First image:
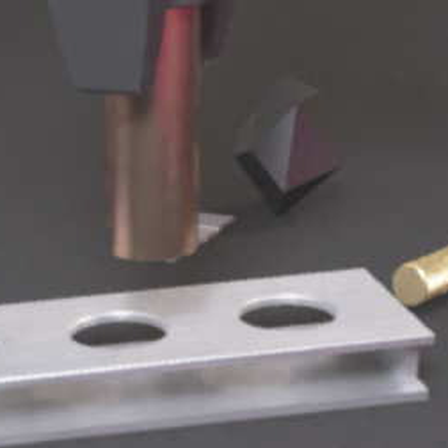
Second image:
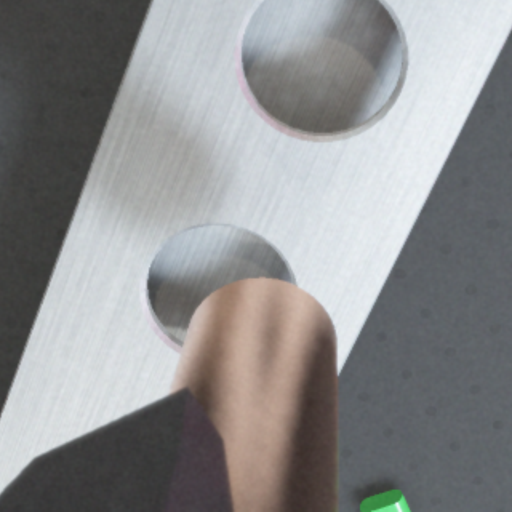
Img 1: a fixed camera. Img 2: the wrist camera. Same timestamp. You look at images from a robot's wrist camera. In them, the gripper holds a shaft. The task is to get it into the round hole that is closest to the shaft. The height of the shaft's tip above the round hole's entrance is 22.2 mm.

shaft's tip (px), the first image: [153, 246]
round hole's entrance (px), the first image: [118, 329]
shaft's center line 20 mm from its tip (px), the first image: [152, 161]
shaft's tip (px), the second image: [262, 345]
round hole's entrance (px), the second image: [218, 295]
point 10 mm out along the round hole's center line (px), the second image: [210, 327]
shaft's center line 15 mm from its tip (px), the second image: [252, 413]
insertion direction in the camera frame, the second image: [0.00, -0.31, 0.95]
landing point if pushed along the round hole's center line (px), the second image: [273, 270]
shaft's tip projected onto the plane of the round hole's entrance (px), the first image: [154, 335]
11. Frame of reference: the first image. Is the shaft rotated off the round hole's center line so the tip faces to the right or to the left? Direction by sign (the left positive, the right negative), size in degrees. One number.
0
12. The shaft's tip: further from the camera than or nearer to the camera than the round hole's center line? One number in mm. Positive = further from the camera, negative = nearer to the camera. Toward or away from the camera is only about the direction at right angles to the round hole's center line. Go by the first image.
-5
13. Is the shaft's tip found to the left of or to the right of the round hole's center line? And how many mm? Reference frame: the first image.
9 mm right
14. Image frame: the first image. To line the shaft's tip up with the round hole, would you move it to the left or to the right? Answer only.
left
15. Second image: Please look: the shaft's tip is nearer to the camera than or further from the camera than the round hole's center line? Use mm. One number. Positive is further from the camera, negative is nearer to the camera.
-6
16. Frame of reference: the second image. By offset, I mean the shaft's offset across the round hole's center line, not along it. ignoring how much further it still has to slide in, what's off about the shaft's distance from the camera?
it's too close
